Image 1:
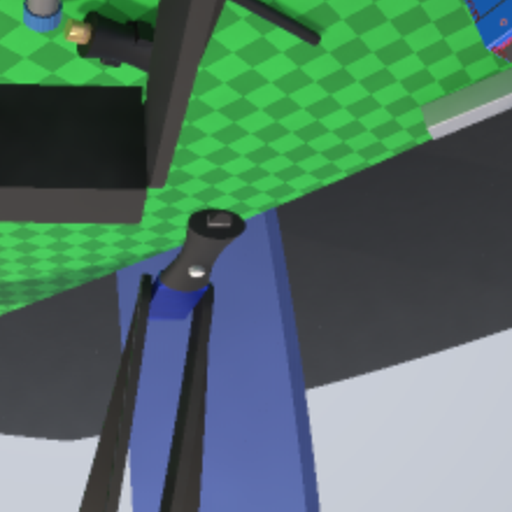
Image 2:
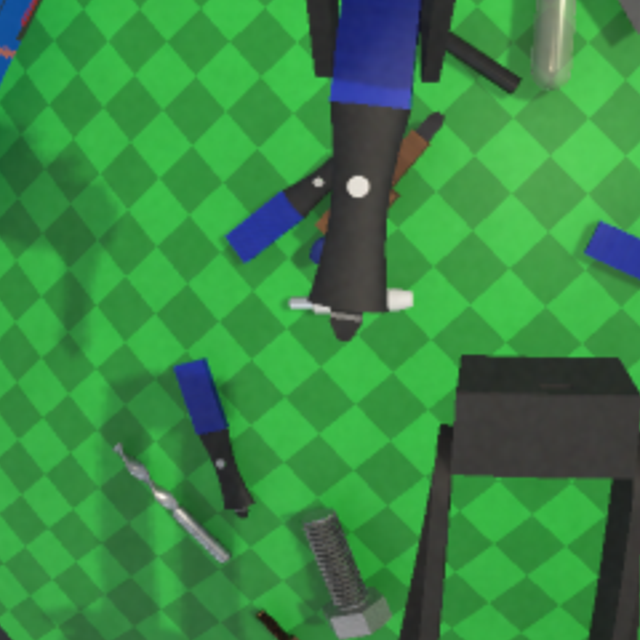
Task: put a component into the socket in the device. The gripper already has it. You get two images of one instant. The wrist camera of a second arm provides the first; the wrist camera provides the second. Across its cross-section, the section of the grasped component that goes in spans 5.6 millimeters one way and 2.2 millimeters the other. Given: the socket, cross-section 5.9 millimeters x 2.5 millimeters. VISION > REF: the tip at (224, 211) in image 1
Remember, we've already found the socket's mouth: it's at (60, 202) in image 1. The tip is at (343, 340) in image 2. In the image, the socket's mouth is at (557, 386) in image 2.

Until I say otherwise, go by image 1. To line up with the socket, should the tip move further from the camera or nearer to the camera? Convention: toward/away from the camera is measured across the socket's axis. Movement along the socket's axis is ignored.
nearer

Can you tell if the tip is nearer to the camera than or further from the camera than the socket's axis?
further

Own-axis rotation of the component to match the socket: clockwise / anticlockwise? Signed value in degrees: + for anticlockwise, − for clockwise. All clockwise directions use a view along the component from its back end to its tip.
-1

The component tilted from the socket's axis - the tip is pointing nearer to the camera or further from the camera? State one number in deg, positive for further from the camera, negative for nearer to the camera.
0

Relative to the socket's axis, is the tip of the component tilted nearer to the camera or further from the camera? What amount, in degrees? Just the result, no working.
0 deg

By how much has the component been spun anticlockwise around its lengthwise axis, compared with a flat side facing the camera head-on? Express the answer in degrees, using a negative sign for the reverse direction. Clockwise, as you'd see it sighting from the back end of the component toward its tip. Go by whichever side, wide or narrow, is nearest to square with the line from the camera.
-31
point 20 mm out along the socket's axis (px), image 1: (60, 241)
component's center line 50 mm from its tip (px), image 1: (179, 286)
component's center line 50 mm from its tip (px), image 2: (374, 69)
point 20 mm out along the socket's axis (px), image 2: (564, 277)
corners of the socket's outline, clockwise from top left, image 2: (540, 383), (572, 384), (574, 388), (541, 387)
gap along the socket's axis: 6.2 mm
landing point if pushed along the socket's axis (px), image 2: (342, 372)
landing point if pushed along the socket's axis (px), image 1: (229, 199)

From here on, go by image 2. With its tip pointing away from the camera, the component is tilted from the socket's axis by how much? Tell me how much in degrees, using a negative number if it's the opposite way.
-1

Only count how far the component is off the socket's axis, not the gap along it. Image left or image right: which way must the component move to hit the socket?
Image right

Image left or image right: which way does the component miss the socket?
Image left

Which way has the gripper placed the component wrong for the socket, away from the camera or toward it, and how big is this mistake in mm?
Away from the camera, 2.8 mm.
